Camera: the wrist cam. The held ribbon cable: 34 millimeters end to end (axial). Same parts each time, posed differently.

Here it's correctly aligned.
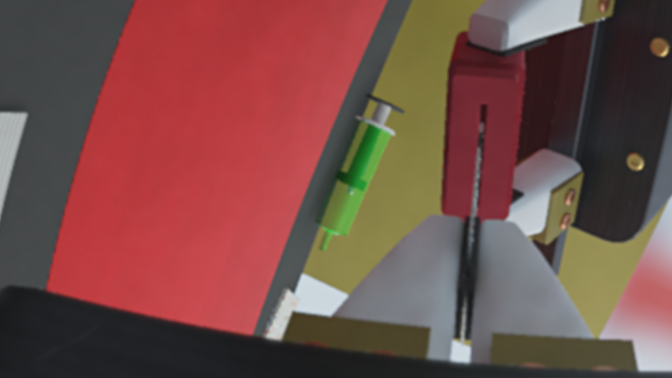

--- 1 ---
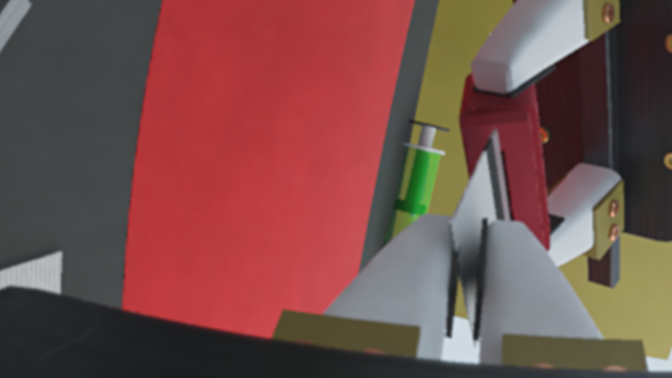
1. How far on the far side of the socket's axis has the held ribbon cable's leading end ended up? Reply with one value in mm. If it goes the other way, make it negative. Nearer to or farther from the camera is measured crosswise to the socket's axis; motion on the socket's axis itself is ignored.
-6.2
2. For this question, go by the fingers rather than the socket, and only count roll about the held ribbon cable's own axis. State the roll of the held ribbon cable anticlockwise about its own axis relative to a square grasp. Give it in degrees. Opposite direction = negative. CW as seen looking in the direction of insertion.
13
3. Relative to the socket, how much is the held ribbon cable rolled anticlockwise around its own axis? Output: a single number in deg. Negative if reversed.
1
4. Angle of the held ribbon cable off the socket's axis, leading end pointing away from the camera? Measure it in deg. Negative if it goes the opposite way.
5
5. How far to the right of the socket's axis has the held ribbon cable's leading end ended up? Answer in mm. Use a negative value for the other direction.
-1.0
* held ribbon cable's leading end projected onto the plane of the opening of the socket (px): (503, 175)

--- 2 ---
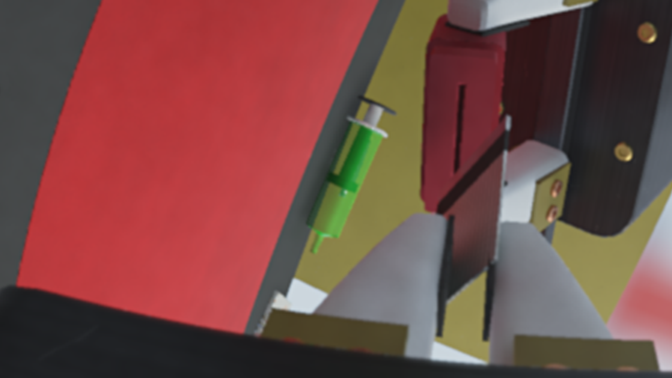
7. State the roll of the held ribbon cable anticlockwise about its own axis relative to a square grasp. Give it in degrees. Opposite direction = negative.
-30
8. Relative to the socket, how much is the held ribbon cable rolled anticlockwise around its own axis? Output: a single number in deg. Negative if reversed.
-30
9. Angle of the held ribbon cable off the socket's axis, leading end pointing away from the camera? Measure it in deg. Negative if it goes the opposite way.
-12
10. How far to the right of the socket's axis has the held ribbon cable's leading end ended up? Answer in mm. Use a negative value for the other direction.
3.5
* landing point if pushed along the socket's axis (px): (475, 142)

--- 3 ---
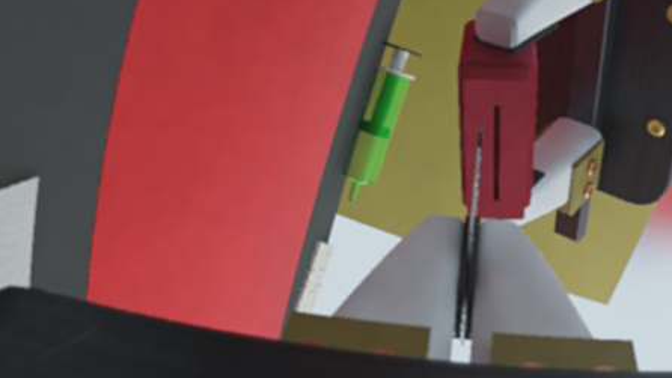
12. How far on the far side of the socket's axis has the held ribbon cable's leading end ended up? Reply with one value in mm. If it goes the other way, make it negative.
0.3
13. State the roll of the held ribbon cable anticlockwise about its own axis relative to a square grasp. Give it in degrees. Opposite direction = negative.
0
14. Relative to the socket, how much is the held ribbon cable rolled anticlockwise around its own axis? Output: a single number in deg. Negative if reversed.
-4
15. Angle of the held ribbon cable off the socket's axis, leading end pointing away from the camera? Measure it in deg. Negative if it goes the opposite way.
8
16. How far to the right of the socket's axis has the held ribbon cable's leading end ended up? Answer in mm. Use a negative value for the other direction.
-3.6
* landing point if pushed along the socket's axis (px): (478, 155)

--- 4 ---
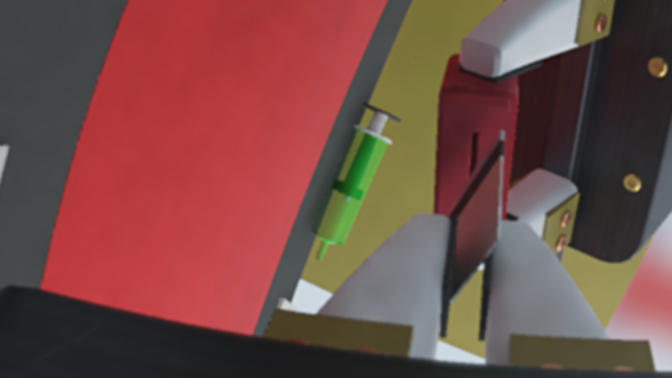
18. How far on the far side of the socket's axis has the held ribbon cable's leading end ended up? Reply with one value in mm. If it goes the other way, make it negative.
-3.6
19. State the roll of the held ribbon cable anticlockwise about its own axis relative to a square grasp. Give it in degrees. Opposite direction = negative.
-26
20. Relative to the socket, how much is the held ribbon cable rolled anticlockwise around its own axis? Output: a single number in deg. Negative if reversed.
-26
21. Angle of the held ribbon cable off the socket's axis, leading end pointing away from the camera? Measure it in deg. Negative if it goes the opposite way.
0
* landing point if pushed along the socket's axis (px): (472, 170)

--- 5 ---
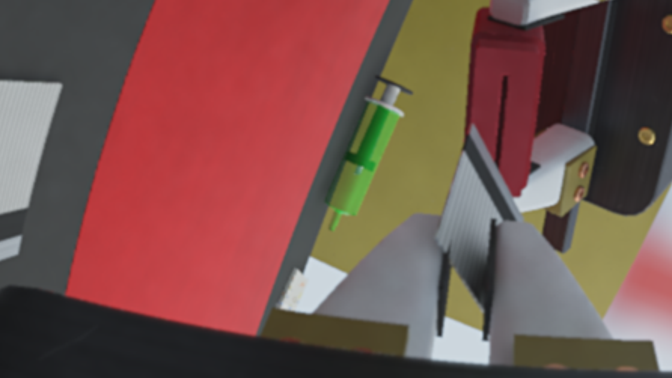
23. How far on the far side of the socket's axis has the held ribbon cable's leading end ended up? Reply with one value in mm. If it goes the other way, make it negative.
2.2
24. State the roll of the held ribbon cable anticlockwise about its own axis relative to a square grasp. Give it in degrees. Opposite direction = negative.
30
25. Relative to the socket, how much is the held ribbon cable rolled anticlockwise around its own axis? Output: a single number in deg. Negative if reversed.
30
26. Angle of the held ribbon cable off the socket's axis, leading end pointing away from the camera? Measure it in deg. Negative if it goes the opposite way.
-1
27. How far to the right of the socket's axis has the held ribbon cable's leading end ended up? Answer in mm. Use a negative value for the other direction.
-0.1
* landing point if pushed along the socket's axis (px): (499, 136)

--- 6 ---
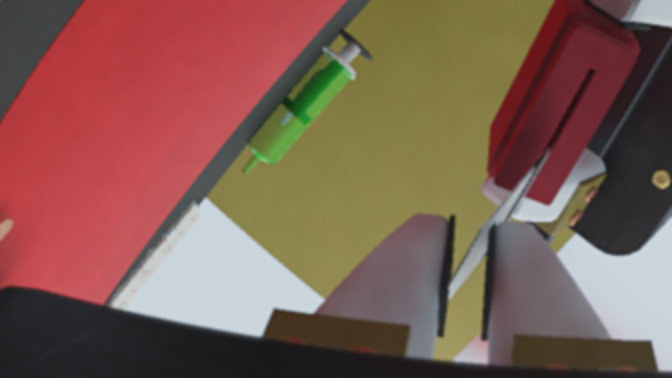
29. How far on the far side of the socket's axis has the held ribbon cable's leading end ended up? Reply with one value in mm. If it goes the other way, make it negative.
14.2
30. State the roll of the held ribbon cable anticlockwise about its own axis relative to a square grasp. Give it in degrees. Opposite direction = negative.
-21
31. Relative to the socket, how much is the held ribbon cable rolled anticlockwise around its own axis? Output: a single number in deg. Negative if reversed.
-1
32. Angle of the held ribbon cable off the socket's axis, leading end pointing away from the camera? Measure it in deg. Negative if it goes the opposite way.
9
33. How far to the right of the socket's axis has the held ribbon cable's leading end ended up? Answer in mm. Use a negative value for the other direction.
-8.8
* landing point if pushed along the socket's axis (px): (522, 190)

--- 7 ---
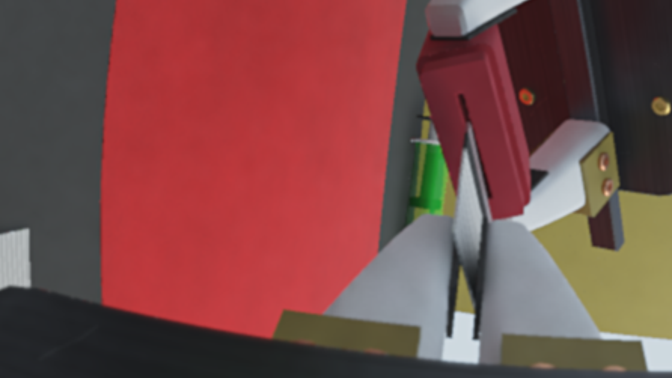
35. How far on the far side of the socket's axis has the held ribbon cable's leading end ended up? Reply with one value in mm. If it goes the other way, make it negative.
4.1
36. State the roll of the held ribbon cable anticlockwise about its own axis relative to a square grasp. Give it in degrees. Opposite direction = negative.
15
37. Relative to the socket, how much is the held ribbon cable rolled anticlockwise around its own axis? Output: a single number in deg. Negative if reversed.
-3
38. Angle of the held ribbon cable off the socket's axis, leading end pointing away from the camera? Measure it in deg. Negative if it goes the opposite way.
0
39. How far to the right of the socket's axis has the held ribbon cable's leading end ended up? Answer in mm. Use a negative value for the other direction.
1.4
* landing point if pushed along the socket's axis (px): (480, 167)
